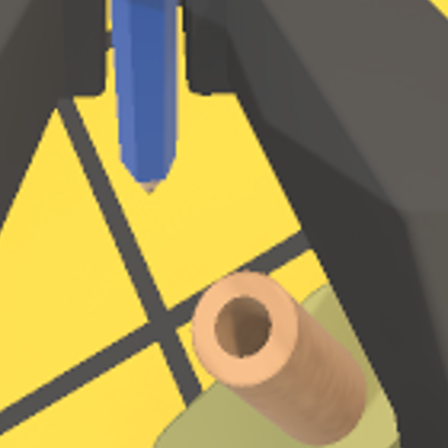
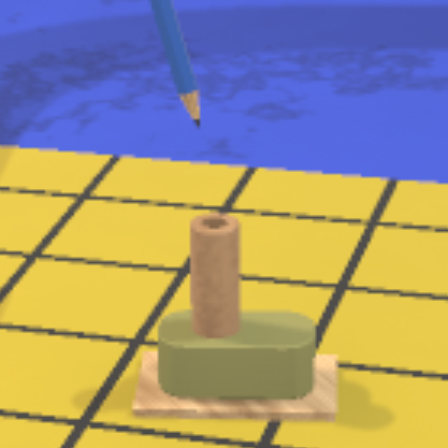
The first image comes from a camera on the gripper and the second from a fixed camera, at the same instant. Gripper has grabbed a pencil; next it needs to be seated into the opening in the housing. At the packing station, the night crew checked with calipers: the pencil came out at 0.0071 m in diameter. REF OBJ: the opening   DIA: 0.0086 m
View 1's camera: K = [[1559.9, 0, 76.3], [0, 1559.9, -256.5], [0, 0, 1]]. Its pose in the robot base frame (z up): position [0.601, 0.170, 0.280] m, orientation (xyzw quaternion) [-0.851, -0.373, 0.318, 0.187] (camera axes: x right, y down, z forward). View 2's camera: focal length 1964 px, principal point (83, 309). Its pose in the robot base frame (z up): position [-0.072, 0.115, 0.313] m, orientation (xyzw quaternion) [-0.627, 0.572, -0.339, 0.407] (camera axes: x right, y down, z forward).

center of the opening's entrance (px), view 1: (242, 326)
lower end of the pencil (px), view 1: (149, 191)
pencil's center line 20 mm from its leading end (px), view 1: (147, 130)
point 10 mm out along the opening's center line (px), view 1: (219, 306)
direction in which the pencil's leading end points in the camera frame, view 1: [0.05, 0.60, 0.80]
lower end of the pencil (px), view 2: (199, 127)
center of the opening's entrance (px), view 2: (214, 222)
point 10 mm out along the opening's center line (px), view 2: (214, 194)
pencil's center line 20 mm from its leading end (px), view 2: (180, 65)
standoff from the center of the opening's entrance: 35 mm
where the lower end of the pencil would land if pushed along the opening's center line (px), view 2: (200, 231)
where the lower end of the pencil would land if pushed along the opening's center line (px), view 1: (236, 273)
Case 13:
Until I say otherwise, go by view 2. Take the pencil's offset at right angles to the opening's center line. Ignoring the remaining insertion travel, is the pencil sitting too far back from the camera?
No.
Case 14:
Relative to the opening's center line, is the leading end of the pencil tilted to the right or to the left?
right
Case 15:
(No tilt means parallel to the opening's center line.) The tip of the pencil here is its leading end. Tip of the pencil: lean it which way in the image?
Left
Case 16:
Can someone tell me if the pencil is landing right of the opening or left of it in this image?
It's landing left of it.
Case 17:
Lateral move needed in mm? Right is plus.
4 mm
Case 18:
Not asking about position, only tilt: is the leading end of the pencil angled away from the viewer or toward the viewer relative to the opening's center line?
toward
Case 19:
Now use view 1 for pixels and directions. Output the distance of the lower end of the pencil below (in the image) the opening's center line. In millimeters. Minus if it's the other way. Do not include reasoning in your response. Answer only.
-8
